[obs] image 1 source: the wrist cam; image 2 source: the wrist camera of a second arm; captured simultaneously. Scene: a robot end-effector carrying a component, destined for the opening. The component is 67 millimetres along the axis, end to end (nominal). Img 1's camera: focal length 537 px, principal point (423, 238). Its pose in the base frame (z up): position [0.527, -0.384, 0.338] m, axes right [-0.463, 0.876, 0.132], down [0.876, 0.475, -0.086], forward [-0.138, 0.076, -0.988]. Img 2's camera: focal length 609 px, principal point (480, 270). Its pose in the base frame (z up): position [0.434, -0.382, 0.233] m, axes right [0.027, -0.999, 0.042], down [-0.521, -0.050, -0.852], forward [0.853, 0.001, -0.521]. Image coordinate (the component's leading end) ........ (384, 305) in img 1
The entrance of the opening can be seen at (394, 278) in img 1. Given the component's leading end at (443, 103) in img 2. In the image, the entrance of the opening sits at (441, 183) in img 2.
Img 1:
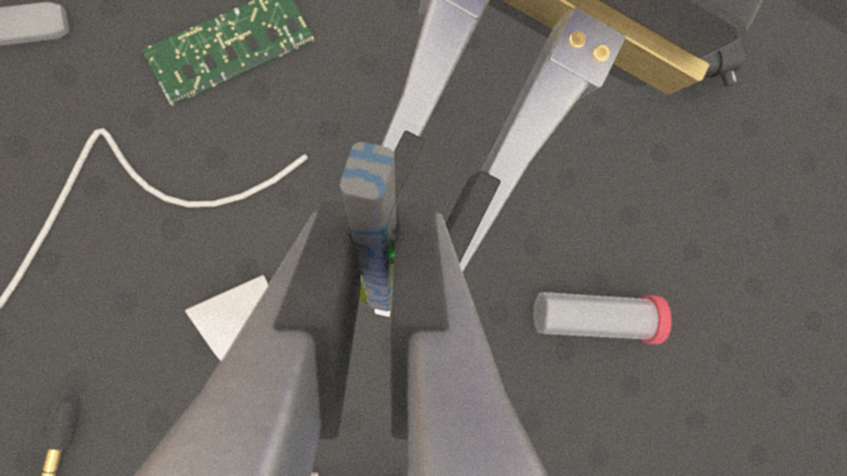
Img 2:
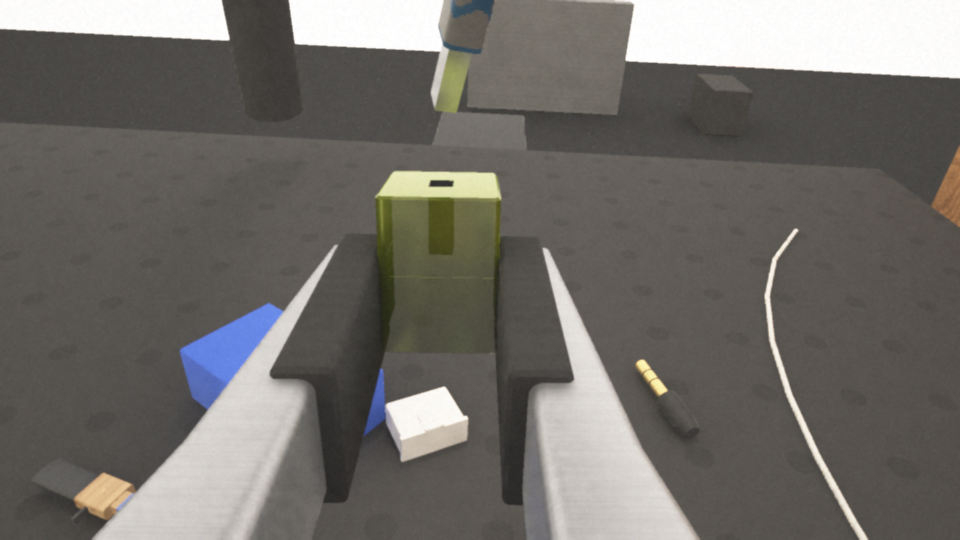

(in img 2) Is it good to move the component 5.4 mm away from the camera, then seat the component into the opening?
Not yet. That move goes the wrong way. Swing the component's tail end 12 degrees left and 26 degrees away from the camera, pivoting on its tip. Turn it 14 degrees clockwise, as seen from its tail end. Move the component 5.4 mm toward the camera. Then guide it straight in.

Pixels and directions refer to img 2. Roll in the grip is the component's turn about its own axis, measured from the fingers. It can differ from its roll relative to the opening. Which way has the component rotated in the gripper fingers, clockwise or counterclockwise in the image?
Clockwise

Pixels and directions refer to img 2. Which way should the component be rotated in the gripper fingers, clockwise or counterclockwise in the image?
Counterclockwise
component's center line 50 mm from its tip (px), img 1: (374, 222)
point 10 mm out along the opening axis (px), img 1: (394, 285)
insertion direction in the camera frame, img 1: [-0.06, -0.10, 0.99]
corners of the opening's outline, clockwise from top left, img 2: (430, 179), (454, 180), (453, 187), (428, 186)
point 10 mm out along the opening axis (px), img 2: (441, 116)
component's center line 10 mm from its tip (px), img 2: (458, 42)
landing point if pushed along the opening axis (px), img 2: (443, 176)
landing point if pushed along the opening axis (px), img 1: (385, 296)
